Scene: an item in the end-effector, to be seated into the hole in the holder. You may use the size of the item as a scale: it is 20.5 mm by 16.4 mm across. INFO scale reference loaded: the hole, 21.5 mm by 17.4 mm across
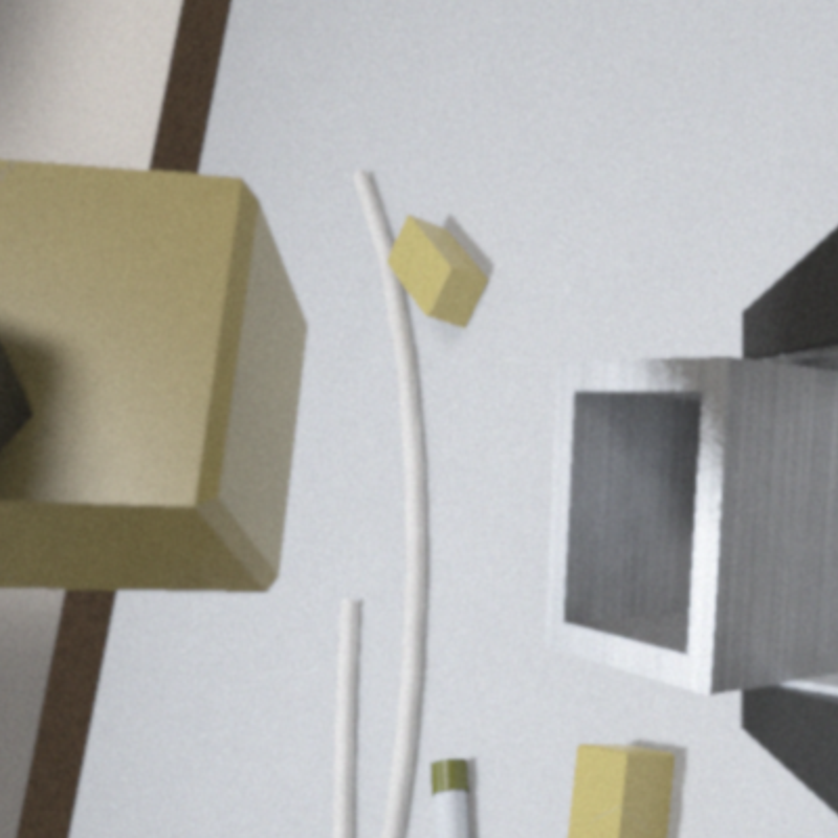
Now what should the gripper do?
Swing the item's rear end 35° towards the camera, pivoting on its tip. Turn it 24° clockwise, as seen from its rear end. Move the item 7.6 mm down in the image and 4.6 mm away from the camera. Then guide it straight in.
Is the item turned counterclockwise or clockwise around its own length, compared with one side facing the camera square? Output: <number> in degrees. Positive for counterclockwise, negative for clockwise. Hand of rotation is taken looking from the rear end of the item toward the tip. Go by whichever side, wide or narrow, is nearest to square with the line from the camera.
25
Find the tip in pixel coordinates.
[269, 398]
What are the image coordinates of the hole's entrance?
[627, 515]
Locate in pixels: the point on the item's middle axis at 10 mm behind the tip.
[96, 390]
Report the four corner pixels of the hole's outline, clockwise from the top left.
[573, 390], [702, 391], [688, 655], [562, 622]
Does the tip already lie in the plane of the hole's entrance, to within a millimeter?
no
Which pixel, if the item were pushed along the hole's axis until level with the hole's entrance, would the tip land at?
[664, 426]
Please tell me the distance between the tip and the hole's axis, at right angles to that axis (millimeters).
8.9 mm
